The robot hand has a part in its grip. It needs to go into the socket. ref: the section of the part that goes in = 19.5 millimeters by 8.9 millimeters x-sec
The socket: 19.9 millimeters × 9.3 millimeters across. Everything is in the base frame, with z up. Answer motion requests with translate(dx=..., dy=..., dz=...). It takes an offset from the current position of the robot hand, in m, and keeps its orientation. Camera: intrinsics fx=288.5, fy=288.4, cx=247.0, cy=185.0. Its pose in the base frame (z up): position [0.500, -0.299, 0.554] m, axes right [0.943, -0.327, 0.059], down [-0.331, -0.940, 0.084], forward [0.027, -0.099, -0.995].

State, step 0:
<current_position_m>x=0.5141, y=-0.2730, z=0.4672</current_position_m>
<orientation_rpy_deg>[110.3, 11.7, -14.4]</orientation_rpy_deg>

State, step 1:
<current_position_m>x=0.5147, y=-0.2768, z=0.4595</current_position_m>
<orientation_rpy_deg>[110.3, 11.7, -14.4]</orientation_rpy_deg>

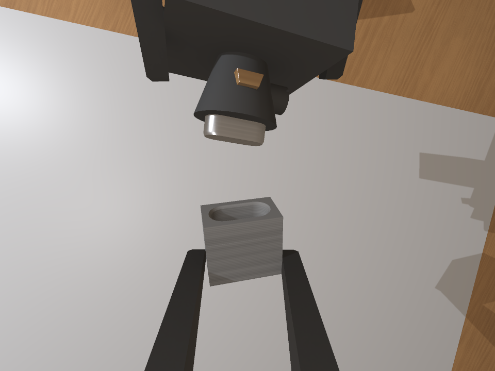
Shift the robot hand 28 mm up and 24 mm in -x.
translate(dx=-0.0240, dy=0.0000, dz=0.0280)
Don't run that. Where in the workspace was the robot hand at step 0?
x=0.5141, y=-0.2730, z=0.4672
